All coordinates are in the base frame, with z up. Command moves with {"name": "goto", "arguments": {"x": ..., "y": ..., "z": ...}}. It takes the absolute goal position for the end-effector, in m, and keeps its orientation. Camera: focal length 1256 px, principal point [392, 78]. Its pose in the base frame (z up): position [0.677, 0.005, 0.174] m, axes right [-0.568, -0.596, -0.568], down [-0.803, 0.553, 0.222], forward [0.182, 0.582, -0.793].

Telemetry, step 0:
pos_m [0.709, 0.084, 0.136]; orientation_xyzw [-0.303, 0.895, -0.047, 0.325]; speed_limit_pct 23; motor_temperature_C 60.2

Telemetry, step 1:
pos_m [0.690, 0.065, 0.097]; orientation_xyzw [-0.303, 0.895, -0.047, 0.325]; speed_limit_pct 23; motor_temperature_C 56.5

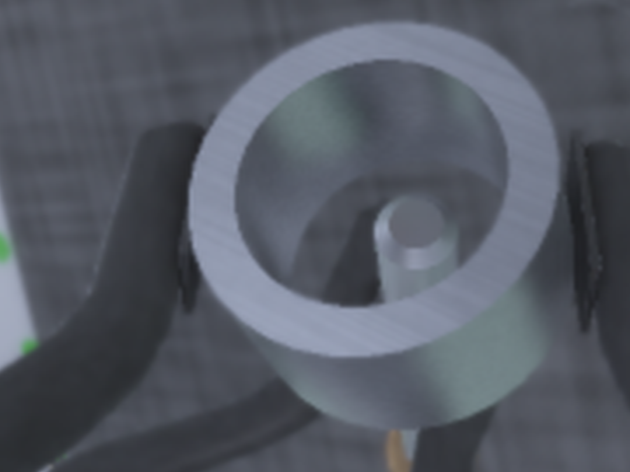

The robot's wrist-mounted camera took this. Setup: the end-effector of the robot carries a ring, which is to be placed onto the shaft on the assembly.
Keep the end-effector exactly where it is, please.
{"name": "goto", "arguments": {"x": 0.690, "y": 0.065, "z": 0.097}}

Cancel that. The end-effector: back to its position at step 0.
{"name": "goto", "arguments": {"x": 0.709, "y": 0.084, "z": 0.136}}

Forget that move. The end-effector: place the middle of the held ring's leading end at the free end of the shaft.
{"name": "goto", "arguments": {"x": 0.693, "y": 0.067, "z": 0.091}}
